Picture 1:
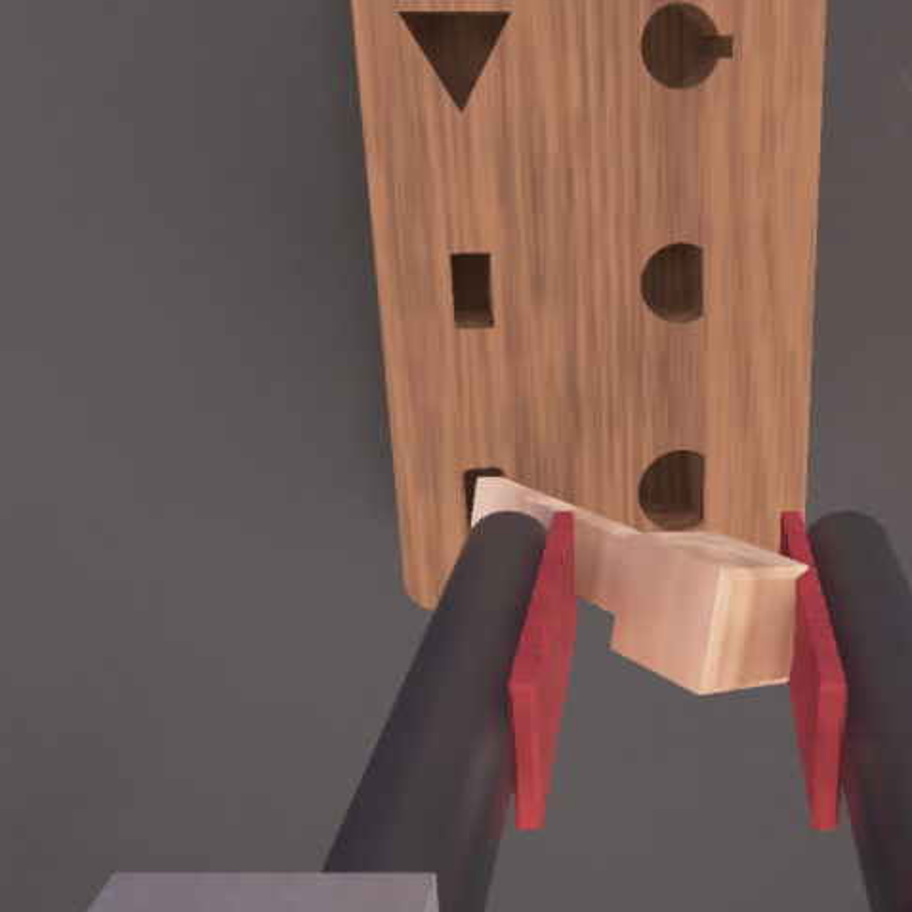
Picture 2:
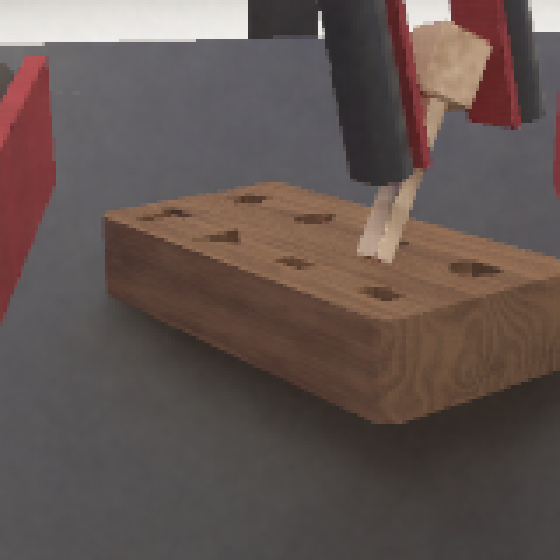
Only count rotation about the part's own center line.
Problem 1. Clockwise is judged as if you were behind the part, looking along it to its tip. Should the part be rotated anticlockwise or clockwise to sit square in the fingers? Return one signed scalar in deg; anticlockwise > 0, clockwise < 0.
+12
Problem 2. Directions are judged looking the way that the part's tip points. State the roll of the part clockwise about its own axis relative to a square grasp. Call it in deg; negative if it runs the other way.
+12
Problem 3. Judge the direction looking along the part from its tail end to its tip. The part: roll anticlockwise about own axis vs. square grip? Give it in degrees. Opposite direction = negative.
-12
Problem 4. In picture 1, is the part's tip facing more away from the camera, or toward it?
Away
